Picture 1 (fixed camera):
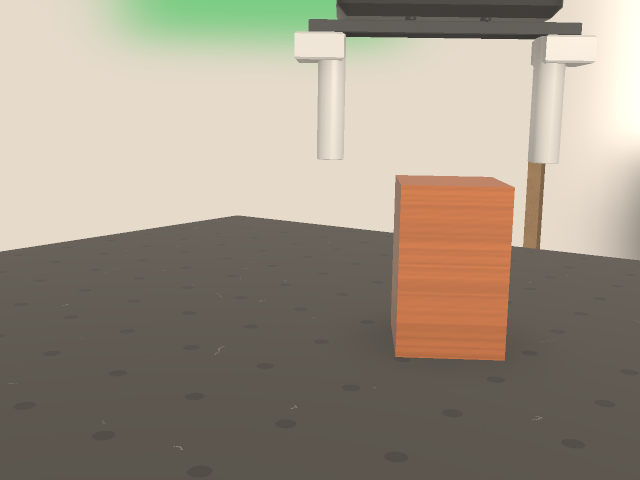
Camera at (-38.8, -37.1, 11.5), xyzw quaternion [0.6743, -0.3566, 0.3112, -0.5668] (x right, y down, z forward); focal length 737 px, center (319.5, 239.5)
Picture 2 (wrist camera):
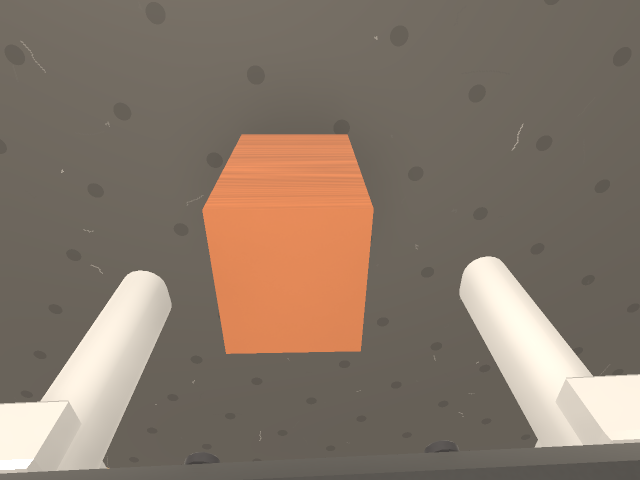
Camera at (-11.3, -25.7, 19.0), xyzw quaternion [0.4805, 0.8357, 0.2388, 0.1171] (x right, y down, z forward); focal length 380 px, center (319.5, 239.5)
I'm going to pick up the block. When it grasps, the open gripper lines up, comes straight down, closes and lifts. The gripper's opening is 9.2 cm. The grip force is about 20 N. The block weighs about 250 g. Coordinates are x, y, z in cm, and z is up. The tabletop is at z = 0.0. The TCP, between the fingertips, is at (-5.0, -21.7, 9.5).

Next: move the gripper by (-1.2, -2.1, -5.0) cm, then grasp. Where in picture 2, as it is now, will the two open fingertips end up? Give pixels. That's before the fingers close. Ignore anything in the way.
(167, 172) and (398, 164)

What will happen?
It's held firmly, and lifts cleanly.

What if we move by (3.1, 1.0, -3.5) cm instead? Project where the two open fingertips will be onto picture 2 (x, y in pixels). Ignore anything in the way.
(192, 300) and (403, 291)

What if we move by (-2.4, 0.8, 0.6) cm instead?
(219, 260) and (545, 247)

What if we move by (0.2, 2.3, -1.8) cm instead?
(241, 291) and (486, 280)

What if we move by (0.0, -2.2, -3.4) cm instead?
(139, 213) and (384, 204)

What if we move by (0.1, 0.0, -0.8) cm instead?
(176, 280) and (451, 268)

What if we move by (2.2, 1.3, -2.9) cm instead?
(203, 297) and (424, 287)

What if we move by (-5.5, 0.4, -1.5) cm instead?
(263, 133) and (578, 122)

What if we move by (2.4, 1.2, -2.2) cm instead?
(195, 310) and (424, 300)
